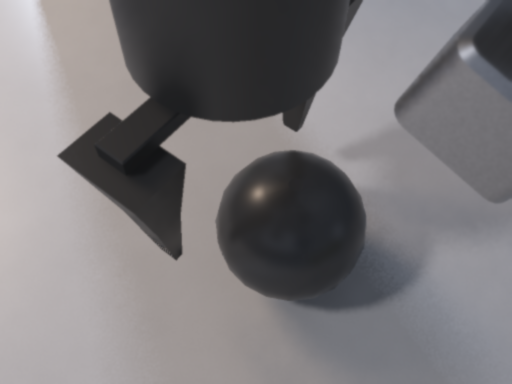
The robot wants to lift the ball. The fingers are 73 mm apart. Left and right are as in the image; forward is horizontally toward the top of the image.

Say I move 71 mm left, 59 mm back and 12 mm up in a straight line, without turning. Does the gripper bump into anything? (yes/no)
no
